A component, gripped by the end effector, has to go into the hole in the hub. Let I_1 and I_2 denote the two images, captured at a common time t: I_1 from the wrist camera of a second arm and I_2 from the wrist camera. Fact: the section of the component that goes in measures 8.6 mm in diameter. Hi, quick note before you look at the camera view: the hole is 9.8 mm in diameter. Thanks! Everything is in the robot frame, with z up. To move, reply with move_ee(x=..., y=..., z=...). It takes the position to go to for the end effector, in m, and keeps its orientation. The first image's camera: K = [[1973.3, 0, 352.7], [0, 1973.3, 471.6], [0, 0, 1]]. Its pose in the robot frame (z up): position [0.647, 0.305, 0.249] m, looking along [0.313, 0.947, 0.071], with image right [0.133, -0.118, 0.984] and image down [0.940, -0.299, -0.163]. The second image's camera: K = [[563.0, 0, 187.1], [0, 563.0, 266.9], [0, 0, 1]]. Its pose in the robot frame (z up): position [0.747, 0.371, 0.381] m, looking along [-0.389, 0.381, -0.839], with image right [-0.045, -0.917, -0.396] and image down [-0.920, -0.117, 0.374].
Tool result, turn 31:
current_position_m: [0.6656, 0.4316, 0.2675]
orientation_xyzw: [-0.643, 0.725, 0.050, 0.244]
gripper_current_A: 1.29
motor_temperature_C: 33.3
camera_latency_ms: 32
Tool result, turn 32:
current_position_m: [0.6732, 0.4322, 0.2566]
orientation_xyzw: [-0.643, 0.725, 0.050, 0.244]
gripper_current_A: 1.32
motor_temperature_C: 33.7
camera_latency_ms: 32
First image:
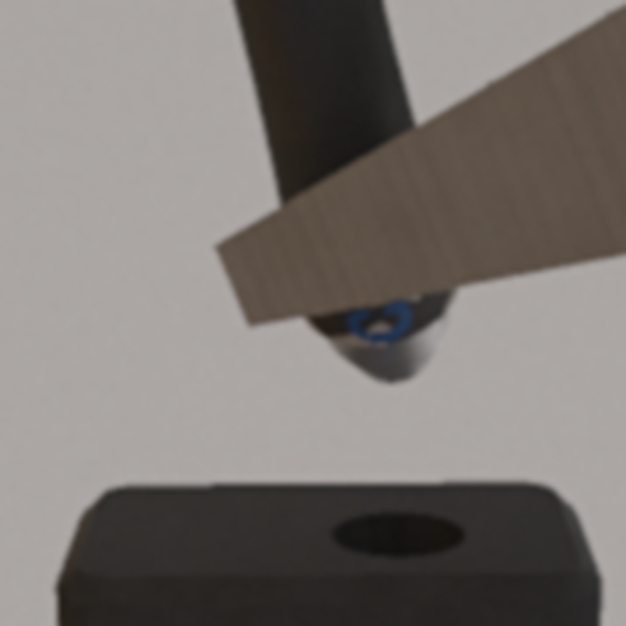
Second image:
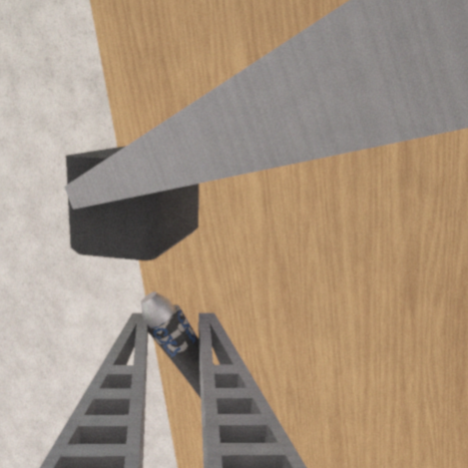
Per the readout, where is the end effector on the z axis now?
0.2566 m
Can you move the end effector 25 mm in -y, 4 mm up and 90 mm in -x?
move_ee(x=0.5832, y=0.4072, z=0.2606)
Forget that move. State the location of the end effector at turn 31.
[0.6656, 0.4316, 0.2675]
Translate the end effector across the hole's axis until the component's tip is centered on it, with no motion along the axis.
move_ee(x=0.6733, y=0.4344, z=0.2571)
